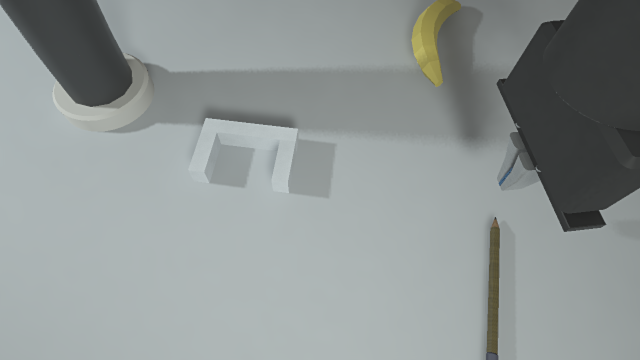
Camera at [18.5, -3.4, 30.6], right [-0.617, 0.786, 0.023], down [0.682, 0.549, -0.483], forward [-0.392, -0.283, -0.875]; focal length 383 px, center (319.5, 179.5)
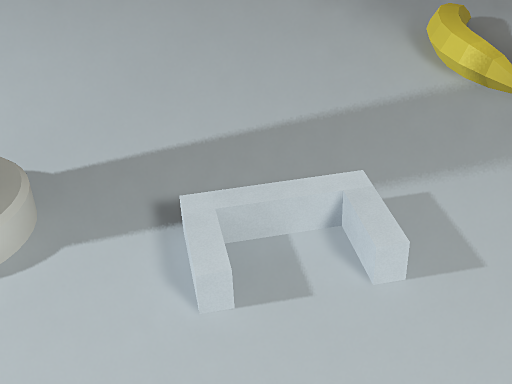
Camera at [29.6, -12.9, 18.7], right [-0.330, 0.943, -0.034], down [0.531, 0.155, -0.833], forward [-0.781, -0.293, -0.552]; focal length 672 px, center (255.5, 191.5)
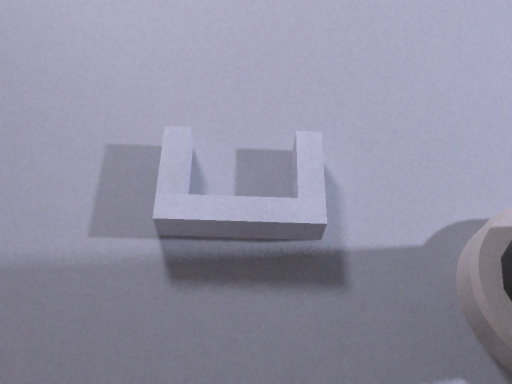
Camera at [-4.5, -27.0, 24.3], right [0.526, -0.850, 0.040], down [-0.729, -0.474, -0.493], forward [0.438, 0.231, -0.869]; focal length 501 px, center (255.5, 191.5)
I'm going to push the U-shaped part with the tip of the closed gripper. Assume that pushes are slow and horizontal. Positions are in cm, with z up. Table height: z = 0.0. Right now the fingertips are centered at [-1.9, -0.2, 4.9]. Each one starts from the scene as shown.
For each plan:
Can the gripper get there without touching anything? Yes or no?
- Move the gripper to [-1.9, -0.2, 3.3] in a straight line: Yes
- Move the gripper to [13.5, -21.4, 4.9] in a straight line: Yes
